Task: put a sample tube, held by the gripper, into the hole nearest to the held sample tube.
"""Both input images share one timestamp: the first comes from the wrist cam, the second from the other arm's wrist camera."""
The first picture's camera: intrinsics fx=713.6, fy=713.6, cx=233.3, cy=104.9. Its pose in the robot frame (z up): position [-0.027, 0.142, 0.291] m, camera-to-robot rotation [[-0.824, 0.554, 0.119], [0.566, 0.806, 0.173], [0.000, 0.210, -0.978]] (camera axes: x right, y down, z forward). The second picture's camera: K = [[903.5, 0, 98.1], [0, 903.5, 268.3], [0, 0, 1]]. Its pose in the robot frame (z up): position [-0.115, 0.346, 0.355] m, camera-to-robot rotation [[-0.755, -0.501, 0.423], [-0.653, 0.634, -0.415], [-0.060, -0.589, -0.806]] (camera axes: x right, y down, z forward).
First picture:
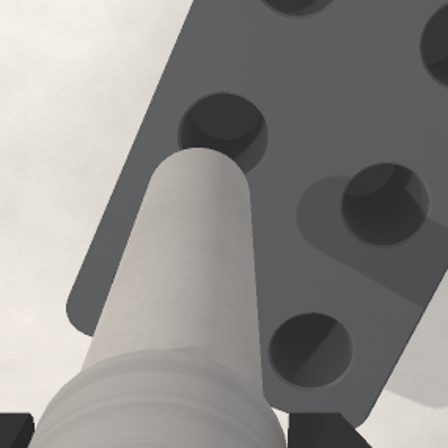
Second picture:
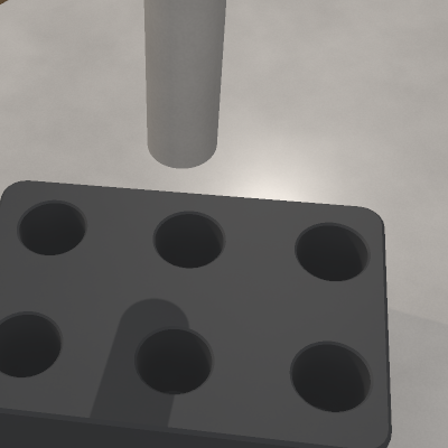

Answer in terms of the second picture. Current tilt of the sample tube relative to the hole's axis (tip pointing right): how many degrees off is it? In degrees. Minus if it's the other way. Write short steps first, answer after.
Tip at x=182, y=145
50 mm back along its center line: x=184, y=20
If it were straight, that would be at x=184, y=20
The difference has a component of 0.0 px right
At about 3.58 px/mm, that's 0.0 / 3.58 = 0.0 mm
Its rear end leans asin(0.0 / 50) = 0° that way
Answer: 0

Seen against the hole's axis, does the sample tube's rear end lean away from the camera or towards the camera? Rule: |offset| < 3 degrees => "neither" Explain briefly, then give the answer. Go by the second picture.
If it were straight, the sample tube would be seen about 44° from end-on
It's seen about 44° from end-on
Its rear end leans 44 - 44 = 0°
Answer: neither

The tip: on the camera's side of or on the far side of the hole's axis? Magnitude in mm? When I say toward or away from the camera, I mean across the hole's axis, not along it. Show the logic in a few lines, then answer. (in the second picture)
The second picture: tip at x=182, y=145, hole at x=189, y=239
The first picture: tip at x=198, y=195, hole at x=224, y=137
Let g be the gap along the axis, d the offset away from the second picture's camera, and s the offset to the right in the second picture
s ≈ -3.3 mm
In the second picture it looks 30.4 mm out along the axis: 0.62 g + 0.79 d + 0.01 s = 30.4
In the first picture it looks -5.0 mm across the axis (right is positive): -0.96 d + 0.28 s = -5.0
Solving: g = 43.7 mm, d = 4.2 mm
Answer: Far side, 4.2 mm

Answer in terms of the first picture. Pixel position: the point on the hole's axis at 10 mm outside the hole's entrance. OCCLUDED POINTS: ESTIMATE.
x=223, y=146

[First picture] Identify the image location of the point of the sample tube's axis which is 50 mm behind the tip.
x=183, y=305

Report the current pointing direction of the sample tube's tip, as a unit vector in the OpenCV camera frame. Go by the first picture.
[0.00, -0.21, 0.98]

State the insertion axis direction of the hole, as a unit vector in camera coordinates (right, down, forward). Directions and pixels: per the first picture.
[0.00, -0.21, 0.98]

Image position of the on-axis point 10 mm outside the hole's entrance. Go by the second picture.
x=189, y=221

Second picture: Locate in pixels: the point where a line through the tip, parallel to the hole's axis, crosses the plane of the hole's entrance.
x=180, y=229

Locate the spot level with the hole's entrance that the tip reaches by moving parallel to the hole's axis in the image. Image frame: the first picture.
x=206, y=143

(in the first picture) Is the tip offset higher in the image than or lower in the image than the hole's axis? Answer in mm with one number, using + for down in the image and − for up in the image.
1.7
